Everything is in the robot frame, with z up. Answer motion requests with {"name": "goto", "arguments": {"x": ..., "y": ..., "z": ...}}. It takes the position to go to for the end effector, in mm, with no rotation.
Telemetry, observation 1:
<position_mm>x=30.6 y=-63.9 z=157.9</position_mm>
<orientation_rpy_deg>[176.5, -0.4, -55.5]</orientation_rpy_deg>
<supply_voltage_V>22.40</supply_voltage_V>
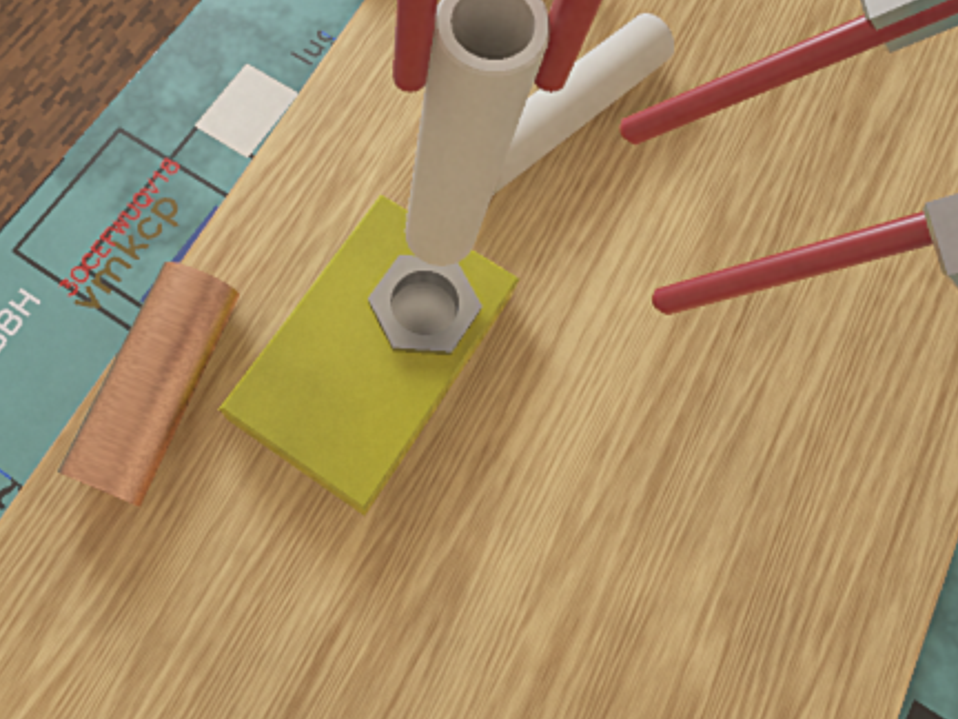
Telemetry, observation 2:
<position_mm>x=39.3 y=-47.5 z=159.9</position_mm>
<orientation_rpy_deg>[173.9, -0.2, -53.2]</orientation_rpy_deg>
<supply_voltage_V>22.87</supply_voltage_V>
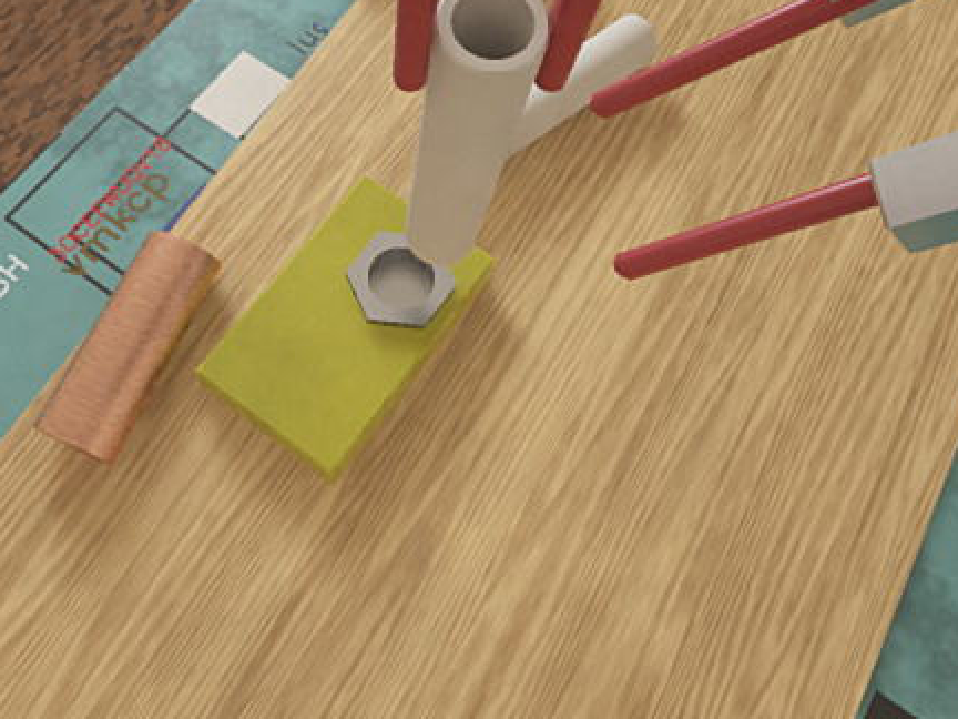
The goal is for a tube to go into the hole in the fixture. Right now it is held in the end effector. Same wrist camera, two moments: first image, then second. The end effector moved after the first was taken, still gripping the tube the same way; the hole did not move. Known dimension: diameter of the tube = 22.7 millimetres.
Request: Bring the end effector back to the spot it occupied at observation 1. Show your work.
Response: Now at x=39.3 y=-47.5 z=159.9
Move by x=-8.7 y=-16.4 z=-2.0
x: 39.3 - 8.7 = 30.6
y: -47.5 - 16.4 = -63.9
z: 159.9 - 2.0 = 157.9
Answer: {"name": "goto", "arguments": {"x": 30.6, "y": -63.9, "z": 157.9}}
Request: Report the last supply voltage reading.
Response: 22.87 V
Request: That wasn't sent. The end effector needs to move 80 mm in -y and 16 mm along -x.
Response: {"name": "goto", "arguments": {"x": 23.3, "y": -127.5, "z": 159.9}}
